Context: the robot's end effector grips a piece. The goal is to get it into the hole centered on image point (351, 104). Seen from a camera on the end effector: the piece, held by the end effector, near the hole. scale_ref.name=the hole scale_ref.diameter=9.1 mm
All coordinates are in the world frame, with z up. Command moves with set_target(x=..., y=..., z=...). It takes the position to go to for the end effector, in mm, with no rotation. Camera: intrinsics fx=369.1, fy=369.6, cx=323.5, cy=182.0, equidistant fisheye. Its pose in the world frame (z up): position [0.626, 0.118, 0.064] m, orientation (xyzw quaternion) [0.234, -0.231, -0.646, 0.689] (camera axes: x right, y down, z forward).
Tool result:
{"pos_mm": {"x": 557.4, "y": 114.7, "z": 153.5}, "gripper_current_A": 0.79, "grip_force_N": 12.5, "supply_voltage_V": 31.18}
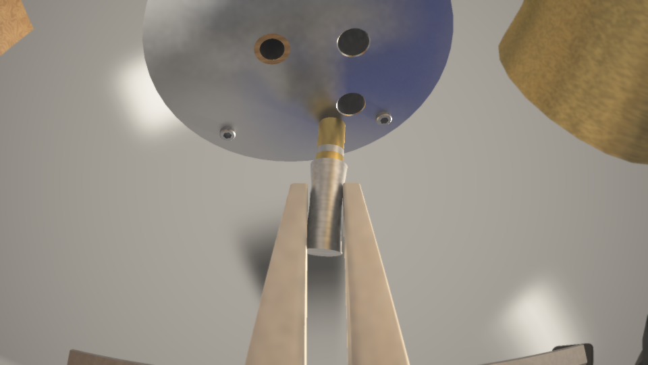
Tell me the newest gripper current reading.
0.79 A
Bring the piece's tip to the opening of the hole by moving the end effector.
set_target(x=555.5, y=108.4, z=147.0)
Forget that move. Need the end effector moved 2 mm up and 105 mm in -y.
set_target(x=557.4, y=9.7, z=155.5)
